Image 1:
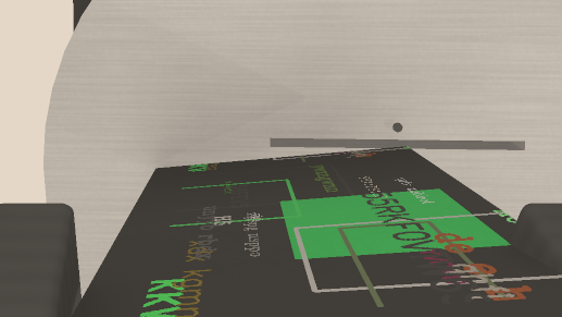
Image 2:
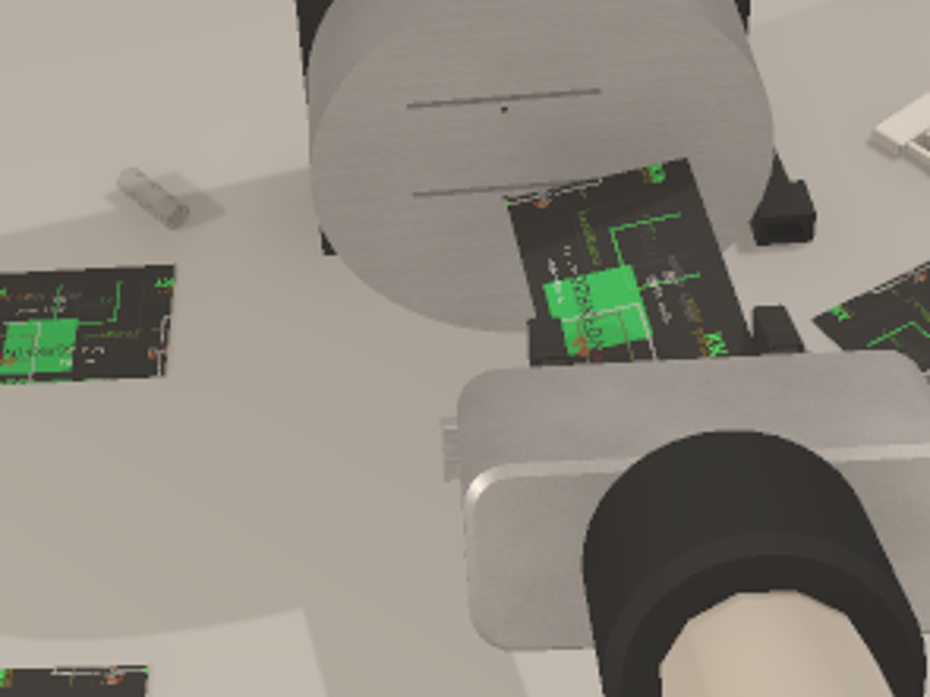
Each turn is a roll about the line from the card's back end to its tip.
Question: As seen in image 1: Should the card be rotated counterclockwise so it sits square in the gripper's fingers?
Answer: No
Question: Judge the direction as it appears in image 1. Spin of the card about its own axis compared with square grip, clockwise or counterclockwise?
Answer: Counterclockwise
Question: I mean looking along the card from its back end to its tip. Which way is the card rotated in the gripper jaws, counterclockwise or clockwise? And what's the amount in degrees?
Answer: Counterclockwise, 6.6°
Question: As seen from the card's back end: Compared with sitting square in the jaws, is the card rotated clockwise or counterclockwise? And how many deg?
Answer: Counterclockwise, 6.6°
